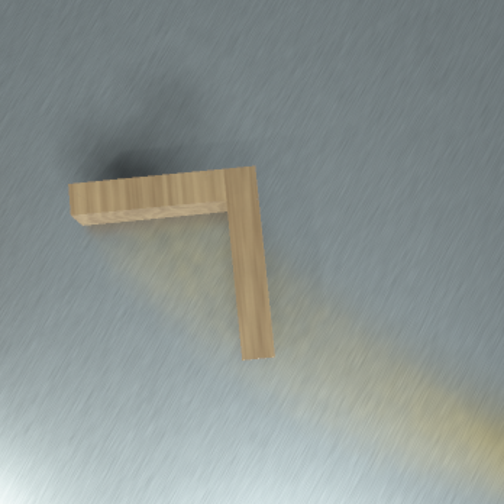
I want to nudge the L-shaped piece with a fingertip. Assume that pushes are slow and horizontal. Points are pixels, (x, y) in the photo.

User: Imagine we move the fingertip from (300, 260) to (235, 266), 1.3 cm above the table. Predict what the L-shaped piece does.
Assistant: It slides, and turns clockwise by about 15° (seen from above).
